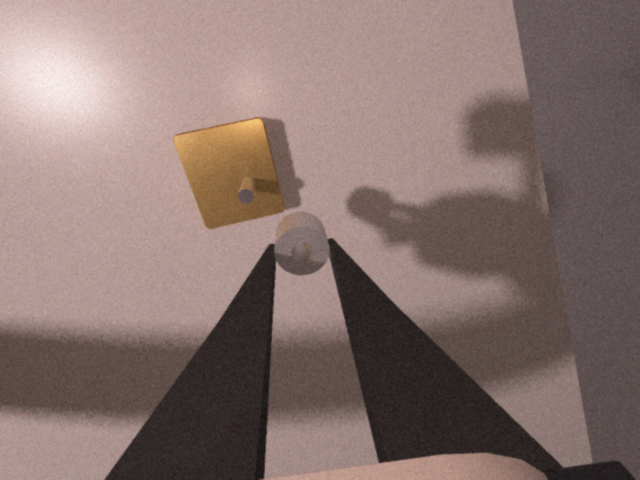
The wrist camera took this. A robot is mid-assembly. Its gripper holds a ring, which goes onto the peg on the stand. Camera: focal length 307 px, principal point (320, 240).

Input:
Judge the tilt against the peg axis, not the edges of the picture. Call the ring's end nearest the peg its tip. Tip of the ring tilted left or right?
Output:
Right

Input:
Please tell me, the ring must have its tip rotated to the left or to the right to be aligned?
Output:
To the left.

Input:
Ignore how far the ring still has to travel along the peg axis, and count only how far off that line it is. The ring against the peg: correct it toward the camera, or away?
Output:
toward the camera

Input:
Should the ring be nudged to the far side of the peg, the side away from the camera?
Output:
No

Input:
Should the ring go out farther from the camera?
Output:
No

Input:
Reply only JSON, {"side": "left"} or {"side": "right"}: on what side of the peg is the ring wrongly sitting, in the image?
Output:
{"side": "right"}

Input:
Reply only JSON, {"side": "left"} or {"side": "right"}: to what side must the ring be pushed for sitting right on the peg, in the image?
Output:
{"side": "left"}

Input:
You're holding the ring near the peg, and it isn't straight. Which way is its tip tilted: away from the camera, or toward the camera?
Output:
toward

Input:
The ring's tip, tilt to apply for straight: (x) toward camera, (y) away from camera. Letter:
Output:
y
